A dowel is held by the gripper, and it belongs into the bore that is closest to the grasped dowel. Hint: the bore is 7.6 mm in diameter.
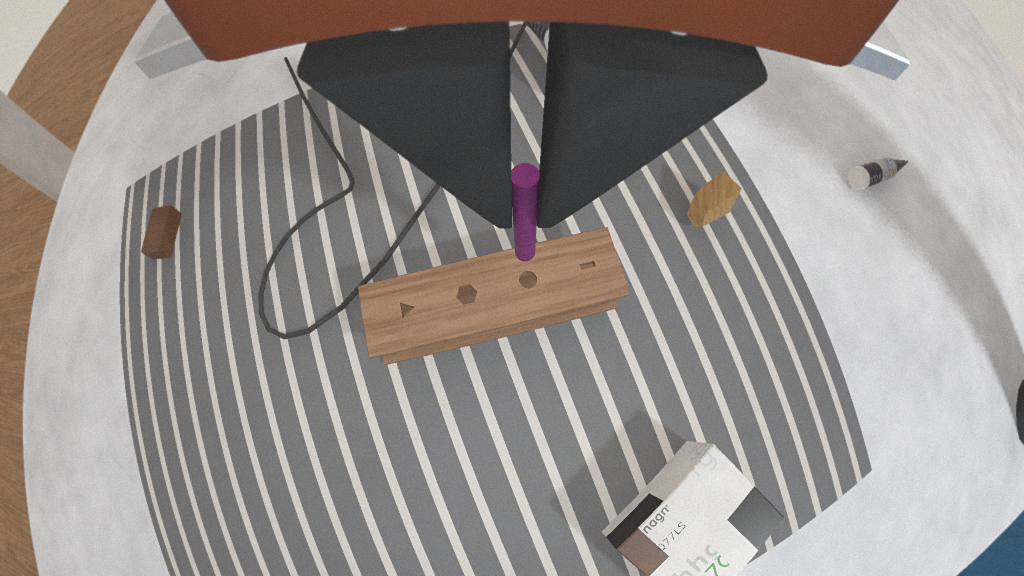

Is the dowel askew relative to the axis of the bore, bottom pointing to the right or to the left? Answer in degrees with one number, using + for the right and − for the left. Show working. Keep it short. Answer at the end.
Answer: Bottom at (525, 252)
50 mm back along its center line: (524, 180)
If it were straight, that would be at (530, 180)
The difference has a component of 5.0 px to the left
At about 3.9 px/mm, that's 5.0 / 3.9 = 1.3 mm
Its top leans asin(1.3 / 50) = 1° that way, so its bottom points to the right
Answer: 1
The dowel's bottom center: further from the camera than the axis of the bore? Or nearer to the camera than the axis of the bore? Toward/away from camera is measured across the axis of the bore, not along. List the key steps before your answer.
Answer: Bottom at (525, 252), bore at (528, 279)
Gap along the axis ≈ 23.4 mm
Pushed straight in, it lands at (523, 272)
Its miss has a component of 6.2 px further from the camera
Scale that way ≈ 2.29 px/mm
Offset = 6.2 / 2.29 = 2.7 mm
Answer: Further
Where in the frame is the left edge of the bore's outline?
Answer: (519, 278)
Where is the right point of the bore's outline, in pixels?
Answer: (537, 280)
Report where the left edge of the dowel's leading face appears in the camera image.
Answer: (514, 251)
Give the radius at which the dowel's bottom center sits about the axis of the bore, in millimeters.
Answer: 3.5
